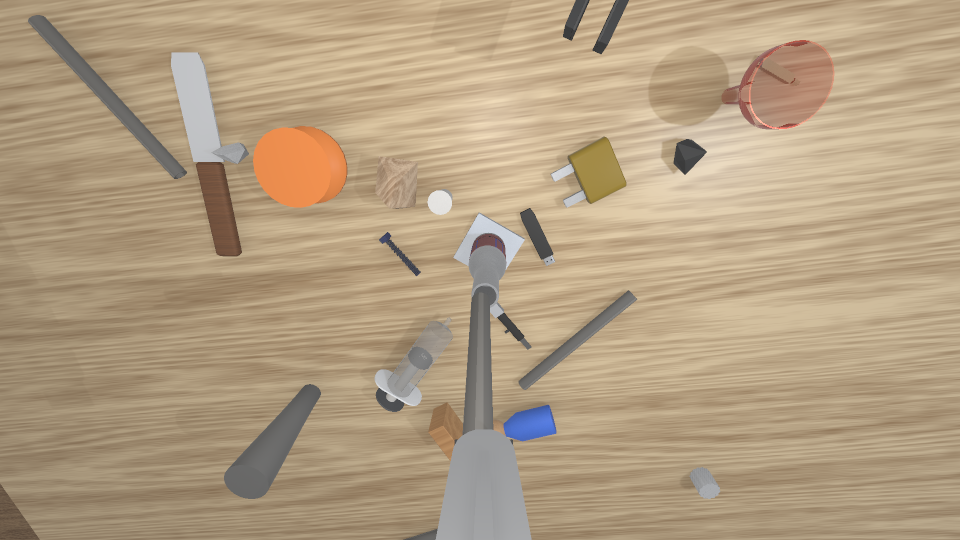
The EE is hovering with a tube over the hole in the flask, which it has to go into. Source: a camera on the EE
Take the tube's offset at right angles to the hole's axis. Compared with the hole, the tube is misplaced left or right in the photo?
Left

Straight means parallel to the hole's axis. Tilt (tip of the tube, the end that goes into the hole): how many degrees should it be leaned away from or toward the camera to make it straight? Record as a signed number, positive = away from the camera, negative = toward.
3°

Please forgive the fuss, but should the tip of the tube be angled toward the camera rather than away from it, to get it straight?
No

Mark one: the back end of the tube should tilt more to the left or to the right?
left

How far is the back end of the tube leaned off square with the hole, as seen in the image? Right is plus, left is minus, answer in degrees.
2°

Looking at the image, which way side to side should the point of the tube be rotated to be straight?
Right

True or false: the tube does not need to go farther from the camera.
True
